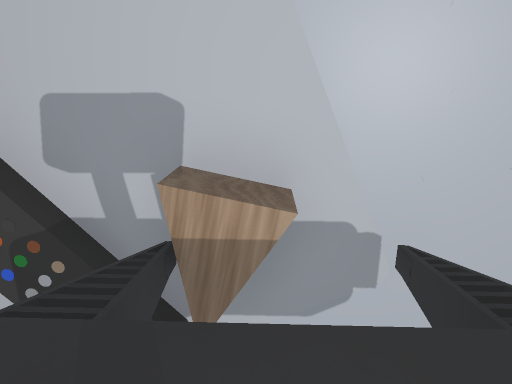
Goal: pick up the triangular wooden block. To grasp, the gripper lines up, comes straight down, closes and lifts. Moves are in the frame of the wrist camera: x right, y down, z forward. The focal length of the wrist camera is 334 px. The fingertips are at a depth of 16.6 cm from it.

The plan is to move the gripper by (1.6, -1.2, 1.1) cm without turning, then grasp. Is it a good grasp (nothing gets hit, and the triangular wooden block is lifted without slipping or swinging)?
No.

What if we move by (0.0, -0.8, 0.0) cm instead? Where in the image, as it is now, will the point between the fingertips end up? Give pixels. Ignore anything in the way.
(285, 238)
